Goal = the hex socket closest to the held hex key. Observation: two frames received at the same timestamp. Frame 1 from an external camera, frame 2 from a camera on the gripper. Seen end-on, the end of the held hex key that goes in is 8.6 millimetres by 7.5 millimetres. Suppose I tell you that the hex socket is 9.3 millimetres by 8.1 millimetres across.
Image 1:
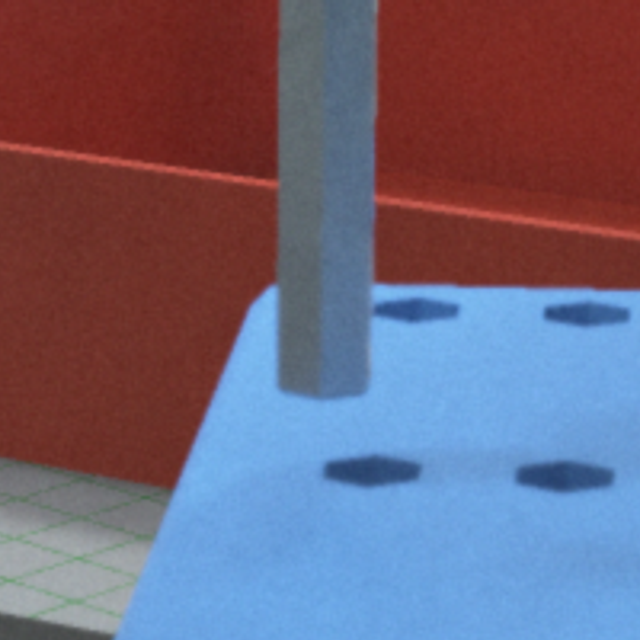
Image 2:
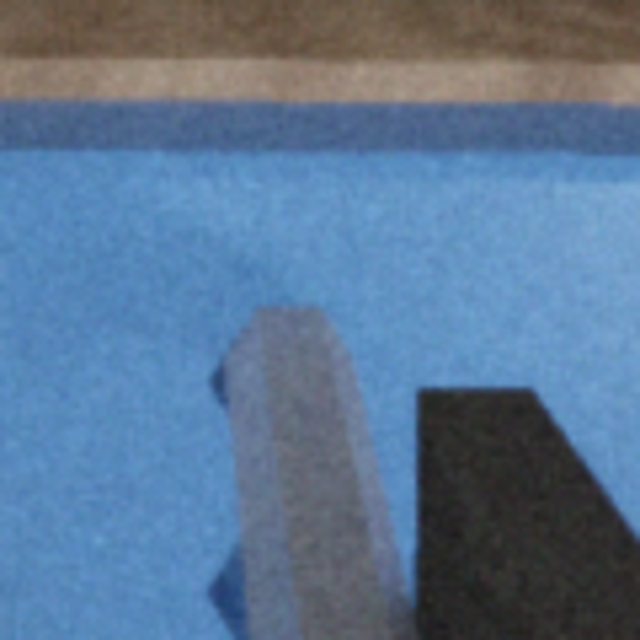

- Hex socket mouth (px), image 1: (371, 471)
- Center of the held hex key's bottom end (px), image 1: (324, 388)
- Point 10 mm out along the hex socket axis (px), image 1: (372, 354)
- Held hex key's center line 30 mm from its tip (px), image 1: (328, 25)
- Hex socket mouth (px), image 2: (273, 382)
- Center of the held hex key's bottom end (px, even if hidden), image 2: (288, 357)
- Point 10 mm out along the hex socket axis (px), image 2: (281, 429)
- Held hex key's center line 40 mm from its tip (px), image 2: (327, 594)
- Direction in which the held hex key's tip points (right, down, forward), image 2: [-0.07, -0.30, 0.95]
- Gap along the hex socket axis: 6.8 mm
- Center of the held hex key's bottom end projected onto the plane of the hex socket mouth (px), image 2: (283, 327)
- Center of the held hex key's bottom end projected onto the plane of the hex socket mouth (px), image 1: (323, 467)
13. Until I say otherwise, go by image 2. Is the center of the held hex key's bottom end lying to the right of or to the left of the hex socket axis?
Right
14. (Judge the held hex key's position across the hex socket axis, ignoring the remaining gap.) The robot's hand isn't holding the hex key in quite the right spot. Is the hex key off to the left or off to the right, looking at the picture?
It's off to the right.
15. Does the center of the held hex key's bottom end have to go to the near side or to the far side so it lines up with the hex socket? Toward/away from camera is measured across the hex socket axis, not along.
Far side
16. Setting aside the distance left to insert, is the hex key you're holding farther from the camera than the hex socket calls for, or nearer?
Nearer
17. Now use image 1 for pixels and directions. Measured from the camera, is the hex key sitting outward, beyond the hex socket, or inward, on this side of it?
Outward
